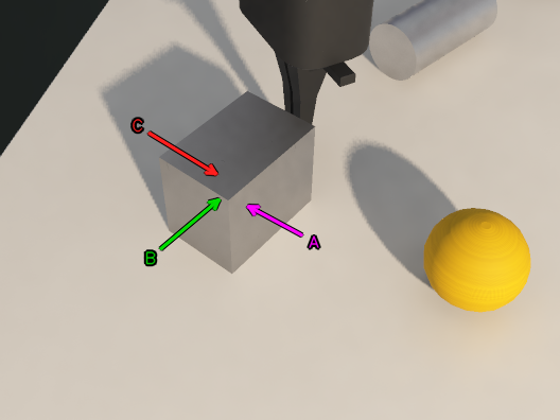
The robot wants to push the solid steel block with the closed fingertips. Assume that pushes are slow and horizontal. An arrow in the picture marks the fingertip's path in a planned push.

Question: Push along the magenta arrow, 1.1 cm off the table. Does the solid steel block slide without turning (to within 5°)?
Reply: Yes.
